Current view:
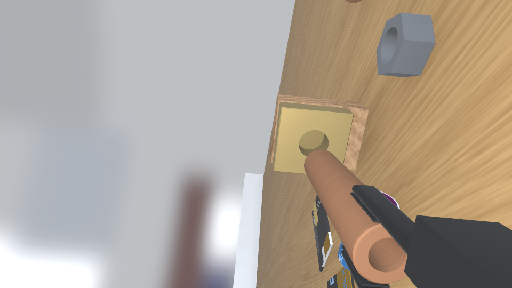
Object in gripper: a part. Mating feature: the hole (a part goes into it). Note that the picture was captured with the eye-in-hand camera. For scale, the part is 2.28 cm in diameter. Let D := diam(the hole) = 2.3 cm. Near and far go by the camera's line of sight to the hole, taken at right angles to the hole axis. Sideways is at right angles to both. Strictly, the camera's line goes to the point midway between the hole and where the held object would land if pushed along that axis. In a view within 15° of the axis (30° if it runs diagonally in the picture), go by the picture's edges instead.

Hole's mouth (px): (313, 144)
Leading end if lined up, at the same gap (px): (319, 157)
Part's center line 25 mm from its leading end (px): (328, 176)
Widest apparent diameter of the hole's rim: 30 px
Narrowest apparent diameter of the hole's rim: 27 px
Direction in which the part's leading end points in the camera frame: [0.00, -0.20, 0.98]
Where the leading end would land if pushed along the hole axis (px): (314, 151)
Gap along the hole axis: 0.0264 m

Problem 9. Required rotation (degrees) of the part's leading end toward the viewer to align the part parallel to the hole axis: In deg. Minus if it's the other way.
+7

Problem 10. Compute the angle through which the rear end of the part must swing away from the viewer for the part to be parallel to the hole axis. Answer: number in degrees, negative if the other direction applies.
+7

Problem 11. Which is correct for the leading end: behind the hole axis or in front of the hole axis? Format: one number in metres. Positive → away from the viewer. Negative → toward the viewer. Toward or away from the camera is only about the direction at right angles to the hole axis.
+0.0059

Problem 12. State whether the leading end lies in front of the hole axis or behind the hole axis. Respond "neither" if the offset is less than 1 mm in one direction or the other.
Behind
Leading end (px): (320, 165)

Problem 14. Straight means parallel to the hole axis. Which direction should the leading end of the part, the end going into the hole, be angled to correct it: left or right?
right

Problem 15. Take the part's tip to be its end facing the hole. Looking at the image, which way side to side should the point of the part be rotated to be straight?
Right
